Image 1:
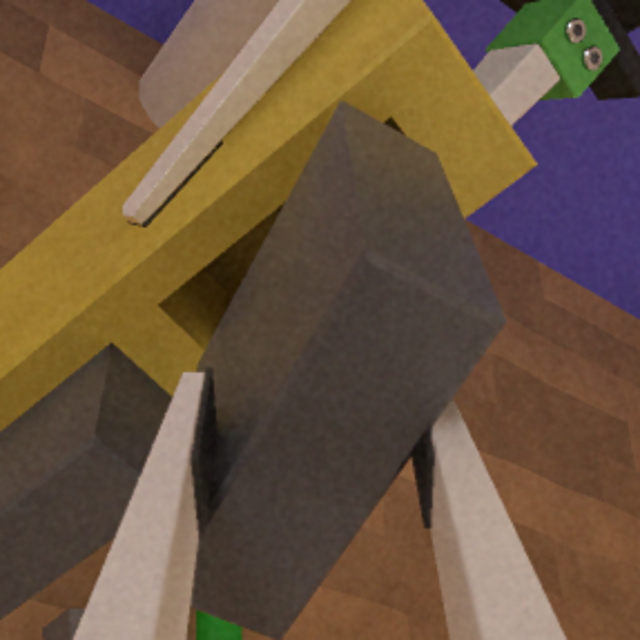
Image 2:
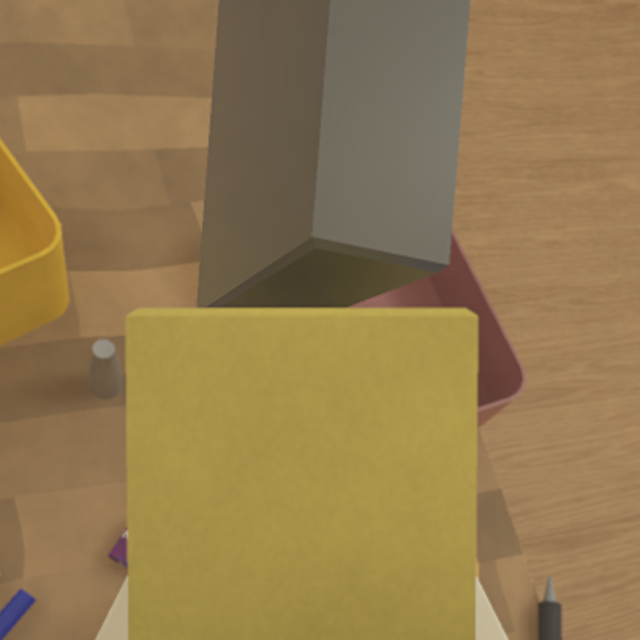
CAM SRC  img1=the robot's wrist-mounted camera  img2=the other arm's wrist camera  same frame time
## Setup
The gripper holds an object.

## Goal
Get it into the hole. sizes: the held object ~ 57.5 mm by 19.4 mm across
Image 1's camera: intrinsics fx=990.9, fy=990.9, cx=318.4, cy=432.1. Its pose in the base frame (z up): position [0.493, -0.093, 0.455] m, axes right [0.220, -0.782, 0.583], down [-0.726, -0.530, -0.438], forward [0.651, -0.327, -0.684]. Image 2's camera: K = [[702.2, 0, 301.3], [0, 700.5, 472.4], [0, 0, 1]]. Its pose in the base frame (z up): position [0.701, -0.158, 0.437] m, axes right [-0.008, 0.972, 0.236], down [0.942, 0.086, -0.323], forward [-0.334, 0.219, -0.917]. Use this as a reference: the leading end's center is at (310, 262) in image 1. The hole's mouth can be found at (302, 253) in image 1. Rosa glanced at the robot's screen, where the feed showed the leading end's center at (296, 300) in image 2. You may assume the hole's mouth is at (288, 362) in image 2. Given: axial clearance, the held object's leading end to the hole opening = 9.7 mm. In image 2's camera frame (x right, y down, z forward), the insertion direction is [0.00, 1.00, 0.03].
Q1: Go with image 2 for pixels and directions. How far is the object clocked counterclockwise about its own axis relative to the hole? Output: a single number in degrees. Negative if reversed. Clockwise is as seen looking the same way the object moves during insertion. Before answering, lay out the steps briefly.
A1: Across its leading end, its midline runs from (245, 291) to (344, 308)
Matched to the hole, that would run from (243, 295) to (350, 304)
So it's rolled about 22° counterclockwise
Answer: 22
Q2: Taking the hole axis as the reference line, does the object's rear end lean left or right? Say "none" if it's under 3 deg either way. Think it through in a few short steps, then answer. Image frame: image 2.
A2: Leading end at (296, 300)
30 mm back along its center line: (310, 113)
If it were straight, that would be at (296, 112)
The difference has a component of 14.2 px right
At about 6.21 px/mm, that's 14.2 / 6.21 = 2.3 mm
Its rear end leans asin(2.3 / 30) = 4° that way, so its leading end points left
Answer: Right
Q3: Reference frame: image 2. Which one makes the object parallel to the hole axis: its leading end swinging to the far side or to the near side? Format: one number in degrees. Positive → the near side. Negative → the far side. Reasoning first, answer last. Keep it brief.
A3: Leading end at (296, 300)
30 mm back along its center line: (310, 113)
If it were straight, that would be at (296, 112)
The difference has a component of 0.8 px to the far side
At about 2.98 px/mm, that's 0.8 / 2.98 = 0.3 mm
Its rear end leans asin(0.3 / 30) = 1° that way, so its leading end points to the near side
Answer: -1
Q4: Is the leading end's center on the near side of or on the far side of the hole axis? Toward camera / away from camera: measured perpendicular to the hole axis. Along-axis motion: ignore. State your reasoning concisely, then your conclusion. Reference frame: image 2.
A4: Image 2: leading end at (296, 300), hole at (288, 362)
Image 1: leading end at (310, 262), hole at (302, 253)
Let g be the gap along the axis, d the offset away from image 2's camera, and s the offset to the right in image 2
s ≈ 1.4 mm
In image 2 it looks 10.0 mm out along the axis: 0.99 g - 0.12 d = 10.0
In image 1 it looks 1.2 mm across the axis (right is positive): -0.84 d - 0.54 s = 1.2
Solving: g = 9.8 mm, d = -2.3 mm
Answer: Near side
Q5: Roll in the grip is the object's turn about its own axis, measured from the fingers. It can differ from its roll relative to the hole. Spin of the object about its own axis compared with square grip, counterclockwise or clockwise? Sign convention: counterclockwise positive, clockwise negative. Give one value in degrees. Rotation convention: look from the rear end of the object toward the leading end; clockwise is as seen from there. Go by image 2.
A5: -30
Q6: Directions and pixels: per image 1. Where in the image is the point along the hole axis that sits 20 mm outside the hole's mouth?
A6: (309, 299)
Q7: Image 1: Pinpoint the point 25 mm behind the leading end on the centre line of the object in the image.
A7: (312, 319)
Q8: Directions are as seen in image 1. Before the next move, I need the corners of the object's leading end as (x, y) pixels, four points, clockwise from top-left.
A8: (343, 106), (428, 154), (283, 395), (204, 358)
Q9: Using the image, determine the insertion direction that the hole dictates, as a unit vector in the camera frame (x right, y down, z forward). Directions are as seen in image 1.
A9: [-0.07, -0.57, 0.82]
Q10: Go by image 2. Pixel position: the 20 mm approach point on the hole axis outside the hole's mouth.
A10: (288, 240)
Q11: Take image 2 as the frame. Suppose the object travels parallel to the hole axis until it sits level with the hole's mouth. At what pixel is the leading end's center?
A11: (296, 360)
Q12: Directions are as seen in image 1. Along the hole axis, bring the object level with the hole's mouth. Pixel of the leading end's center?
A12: (307, 240)
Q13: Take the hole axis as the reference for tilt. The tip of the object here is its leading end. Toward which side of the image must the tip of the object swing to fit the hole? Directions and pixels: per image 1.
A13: Left
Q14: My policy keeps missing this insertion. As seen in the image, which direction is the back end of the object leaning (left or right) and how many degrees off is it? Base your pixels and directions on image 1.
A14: Left, 3 degrees
